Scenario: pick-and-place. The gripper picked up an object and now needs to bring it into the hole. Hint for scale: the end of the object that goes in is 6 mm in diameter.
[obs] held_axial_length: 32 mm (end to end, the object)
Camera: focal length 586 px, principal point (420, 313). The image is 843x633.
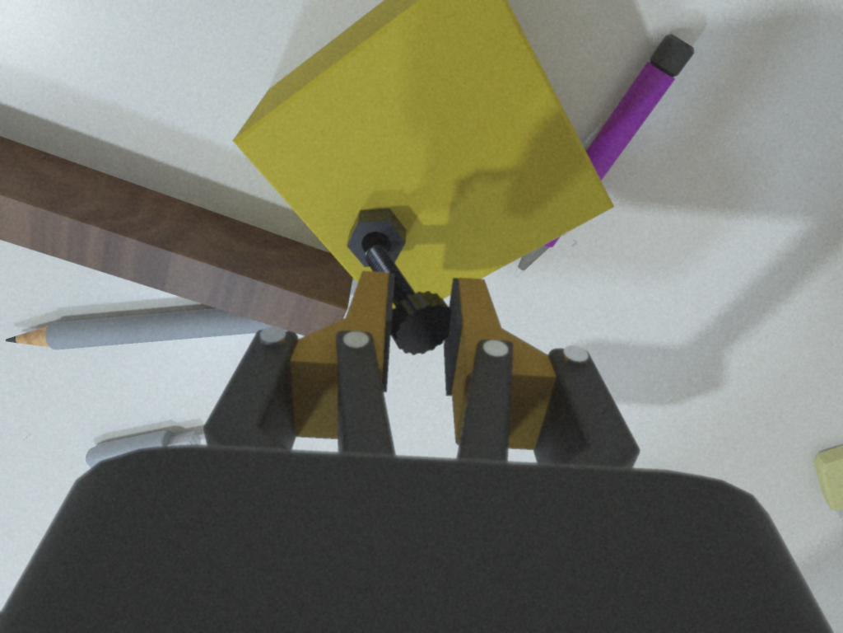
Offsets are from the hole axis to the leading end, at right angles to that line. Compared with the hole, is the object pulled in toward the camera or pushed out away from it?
Pushed out
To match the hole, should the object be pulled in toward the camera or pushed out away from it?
Pulled in
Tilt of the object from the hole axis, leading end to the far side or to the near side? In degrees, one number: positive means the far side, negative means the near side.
-1
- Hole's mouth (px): (376, 244)
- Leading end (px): (375, 254)
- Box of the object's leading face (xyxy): [364, 244, 385, 263]
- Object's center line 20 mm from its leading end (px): (405, 299)
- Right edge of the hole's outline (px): (390, 246)
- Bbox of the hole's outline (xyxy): [361, 231, 390, 257]
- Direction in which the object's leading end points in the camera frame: [-0.41, -0.60, 0.69]
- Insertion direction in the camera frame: [0.00, -0.60, 0.80]
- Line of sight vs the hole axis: 30°
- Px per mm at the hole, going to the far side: 3.4
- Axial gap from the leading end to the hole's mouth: 1 mm
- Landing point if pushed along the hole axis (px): (375, 251)
